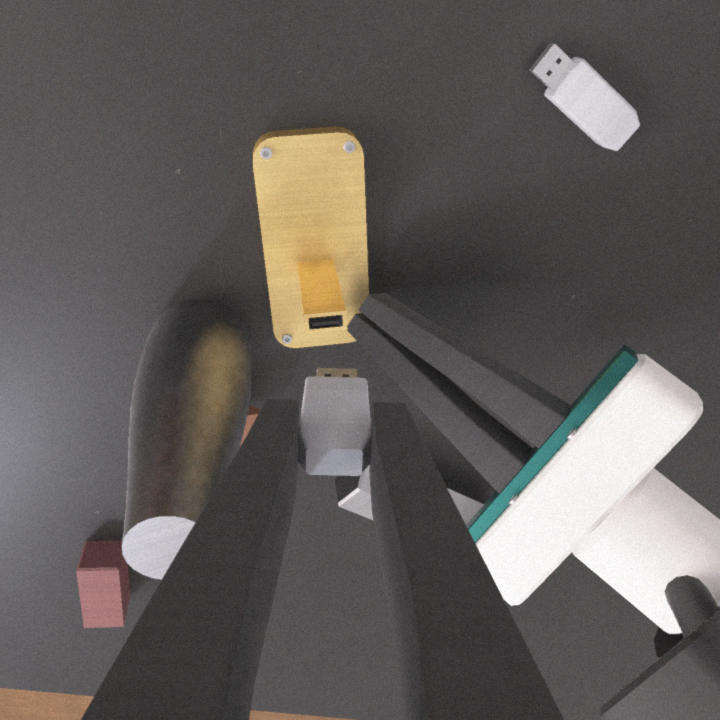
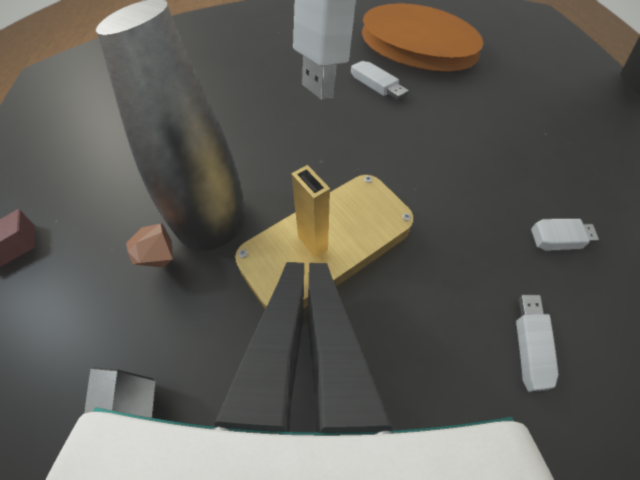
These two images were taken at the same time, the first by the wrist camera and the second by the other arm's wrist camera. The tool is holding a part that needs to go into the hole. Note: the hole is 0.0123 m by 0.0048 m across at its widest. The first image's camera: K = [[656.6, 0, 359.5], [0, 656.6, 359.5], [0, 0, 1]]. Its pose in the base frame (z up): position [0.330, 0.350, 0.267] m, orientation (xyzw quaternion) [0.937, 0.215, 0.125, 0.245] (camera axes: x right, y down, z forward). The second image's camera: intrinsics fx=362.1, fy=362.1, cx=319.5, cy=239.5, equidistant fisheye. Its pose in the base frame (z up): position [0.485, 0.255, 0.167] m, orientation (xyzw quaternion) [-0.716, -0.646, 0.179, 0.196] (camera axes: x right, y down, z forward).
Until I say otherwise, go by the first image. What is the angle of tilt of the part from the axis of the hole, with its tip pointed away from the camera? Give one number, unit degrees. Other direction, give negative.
10

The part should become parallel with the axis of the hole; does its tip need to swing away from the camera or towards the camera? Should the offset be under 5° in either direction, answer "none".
towards

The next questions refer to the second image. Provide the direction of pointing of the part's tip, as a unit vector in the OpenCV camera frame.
[-0.06, 0.65, 0.76]

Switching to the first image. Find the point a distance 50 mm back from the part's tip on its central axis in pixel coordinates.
(334, 461)

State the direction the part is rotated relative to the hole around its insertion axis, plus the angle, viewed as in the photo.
clockwise, 5°

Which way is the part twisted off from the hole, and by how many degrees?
Clockwise, 5°

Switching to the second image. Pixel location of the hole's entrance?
(310, 180)

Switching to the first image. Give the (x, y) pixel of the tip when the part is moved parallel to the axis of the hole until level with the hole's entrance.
(325, 313)

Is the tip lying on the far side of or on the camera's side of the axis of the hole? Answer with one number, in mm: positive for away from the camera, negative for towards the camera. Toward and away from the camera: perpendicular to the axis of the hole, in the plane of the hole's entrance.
-3.7

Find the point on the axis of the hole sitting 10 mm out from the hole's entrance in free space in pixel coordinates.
(328, 335)

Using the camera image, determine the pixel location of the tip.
(336, 374)

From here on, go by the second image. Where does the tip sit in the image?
(317, 90)

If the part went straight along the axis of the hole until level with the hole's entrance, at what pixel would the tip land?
(318, 176)

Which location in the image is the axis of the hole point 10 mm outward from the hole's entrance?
(309, 163)

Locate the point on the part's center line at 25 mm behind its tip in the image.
(322, 13)

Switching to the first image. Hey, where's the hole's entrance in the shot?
(325, 322)

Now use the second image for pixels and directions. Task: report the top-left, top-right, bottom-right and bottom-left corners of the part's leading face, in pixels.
(301, 84), (313, 82), (334, 97), (321, 100)

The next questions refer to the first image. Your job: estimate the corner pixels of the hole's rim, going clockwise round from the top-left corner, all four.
(308, 317), (342, 314), (343, 326), (309, 329)

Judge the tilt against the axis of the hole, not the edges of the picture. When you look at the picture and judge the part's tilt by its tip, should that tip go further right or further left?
The tip should go further left.

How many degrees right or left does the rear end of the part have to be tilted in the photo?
5° right.
